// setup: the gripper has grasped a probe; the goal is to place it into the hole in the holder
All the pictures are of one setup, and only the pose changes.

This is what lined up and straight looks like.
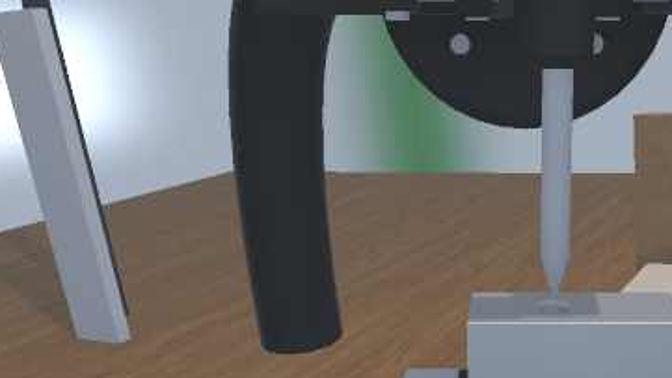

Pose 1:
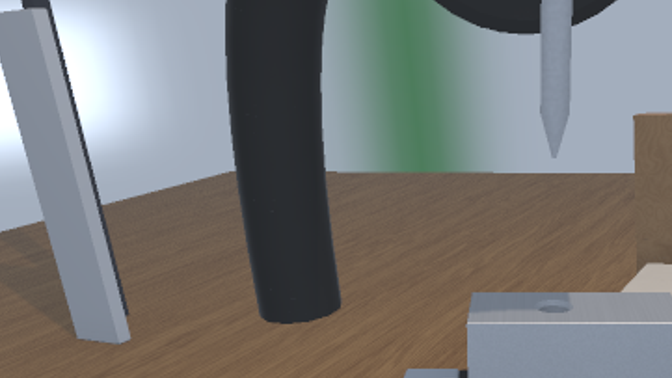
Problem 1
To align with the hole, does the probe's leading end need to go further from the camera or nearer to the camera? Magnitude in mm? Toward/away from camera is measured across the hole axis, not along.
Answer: Nearer, 3.8 mm

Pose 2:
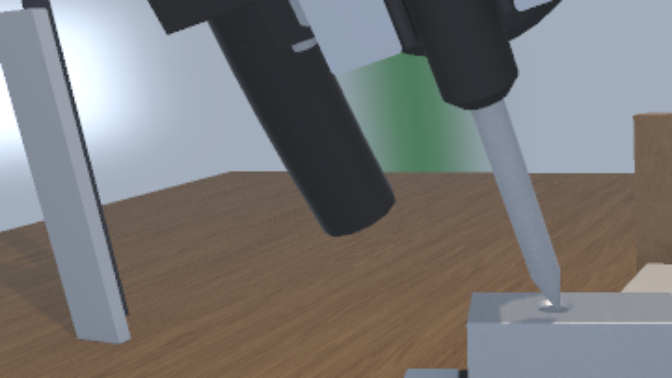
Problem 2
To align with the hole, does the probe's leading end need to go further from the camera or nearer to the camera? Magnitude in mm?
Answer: Further, 6.3 mm

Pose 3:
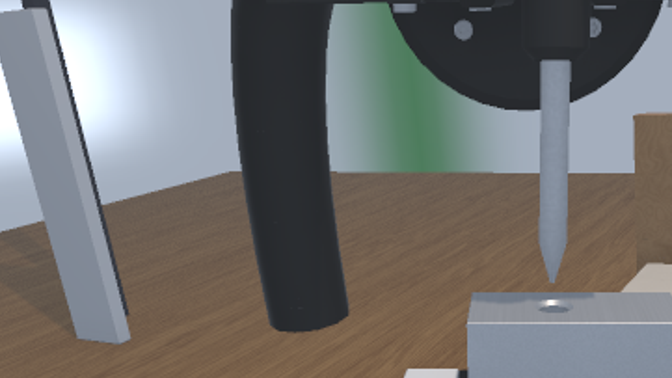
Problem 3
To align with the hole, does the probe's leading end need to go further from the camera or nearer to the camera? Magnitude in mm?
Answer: Nearer, 4.9 mm

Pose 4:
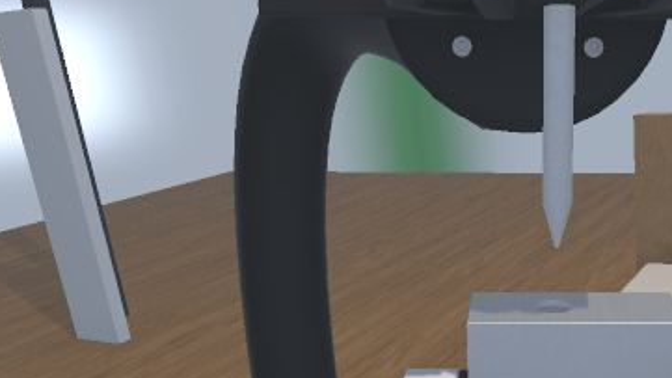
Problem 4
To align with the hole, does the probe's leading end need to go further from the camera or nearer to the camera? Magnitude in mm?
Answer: Further, 1.9 mm

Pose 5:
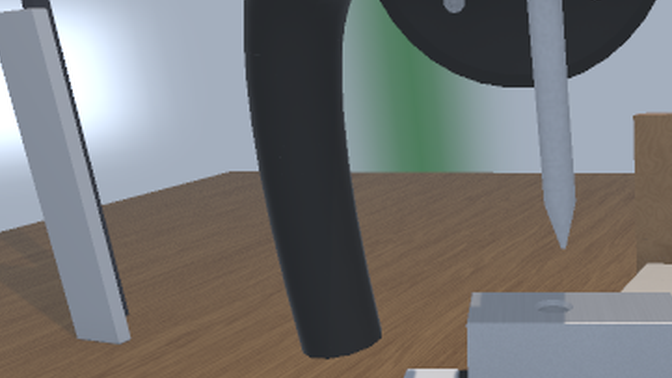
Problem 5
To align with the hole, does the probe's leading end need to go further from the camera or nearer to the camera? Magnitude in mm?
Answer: Further, 9.4 mm

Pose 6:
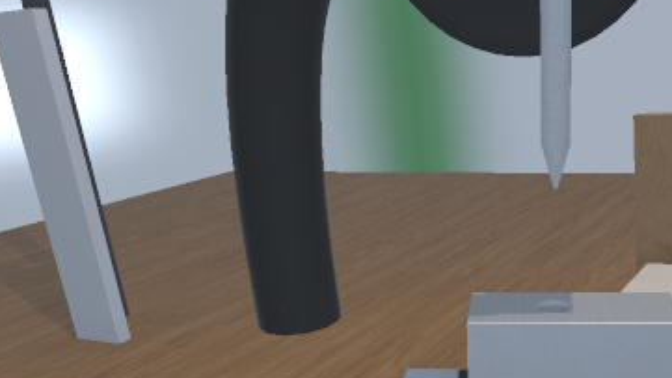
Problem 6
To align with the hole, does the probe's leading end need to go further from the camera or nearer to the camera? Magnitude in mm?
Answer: Nearer, 1.9 mm

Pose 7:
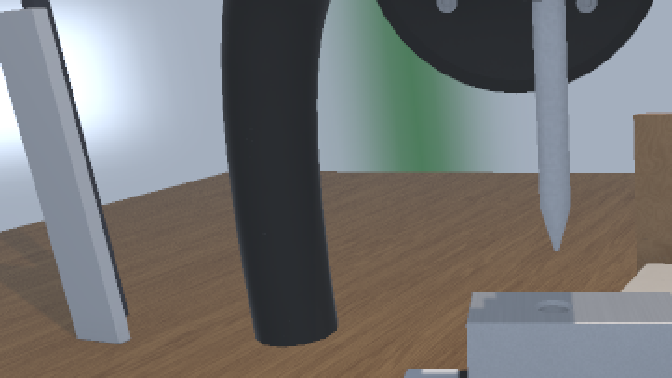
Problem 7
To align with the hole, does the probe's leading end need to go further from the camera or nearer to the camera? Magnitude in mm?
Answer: Further, 5.9 mm
